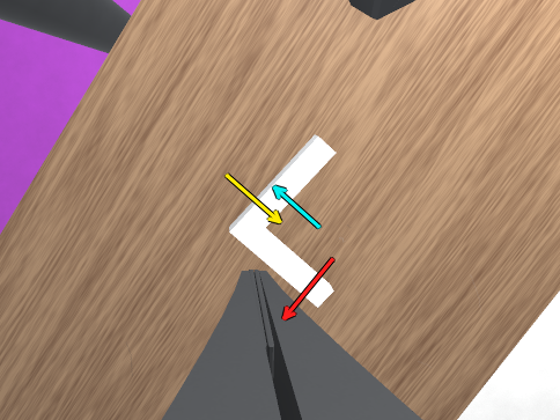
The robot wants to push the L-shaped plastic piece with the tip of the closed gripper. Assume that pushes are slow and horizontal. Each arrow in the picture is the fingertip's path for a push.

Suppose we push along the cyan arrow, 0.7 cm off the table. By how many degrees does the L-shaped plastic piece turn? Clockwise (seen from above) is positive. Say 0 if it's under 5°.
-14
